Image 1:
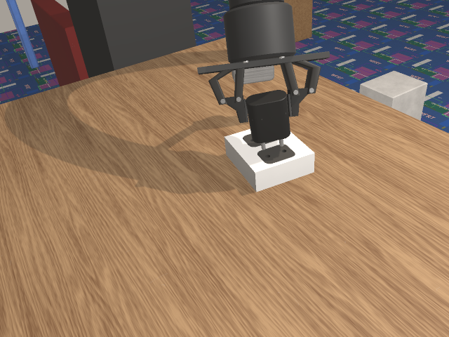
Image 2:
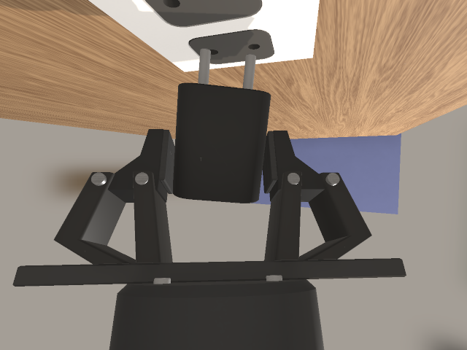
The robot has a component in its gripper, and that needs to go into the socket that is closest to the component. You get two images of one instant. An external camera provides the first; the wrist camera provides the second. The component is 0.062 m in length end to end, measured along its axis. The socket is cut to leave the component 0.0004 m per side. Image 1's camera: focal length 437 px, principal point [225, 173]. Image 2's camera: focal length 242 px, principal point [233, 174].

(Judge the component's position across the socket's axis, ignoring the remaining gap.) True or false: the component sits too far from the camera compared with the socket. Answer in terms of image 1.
True
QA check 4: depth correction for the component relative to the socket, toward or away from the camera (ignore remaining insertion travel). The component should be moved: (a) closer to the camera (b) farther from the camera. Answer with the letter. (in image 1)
a
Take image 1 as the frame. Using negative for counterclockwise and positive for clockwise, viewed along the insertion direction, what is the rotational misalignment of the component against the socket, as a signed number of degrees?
+19°
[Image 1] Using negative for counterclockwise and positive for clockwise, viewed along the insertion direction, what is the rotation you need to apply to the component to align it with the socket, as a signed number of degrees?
-19°
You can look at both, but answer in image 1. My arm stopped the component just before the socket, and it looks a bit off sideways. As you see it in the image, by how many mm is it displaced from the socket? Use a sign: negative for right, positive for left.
+3.1 mm
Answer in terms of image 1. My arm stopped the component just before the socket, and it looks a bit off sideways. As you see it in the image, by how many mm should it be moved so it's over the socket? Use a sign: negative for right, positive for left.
-3.1 mm
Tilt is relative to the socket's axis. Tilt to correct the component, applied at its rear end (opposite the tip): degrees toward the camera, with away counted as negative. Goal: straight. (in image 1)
-7°
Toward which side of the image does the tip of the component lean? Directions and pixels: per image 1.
Right
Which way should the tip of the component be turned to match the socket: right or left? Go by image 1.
Left
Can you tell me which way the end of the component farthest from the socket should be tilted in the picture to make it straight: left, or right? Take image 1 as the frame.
Right
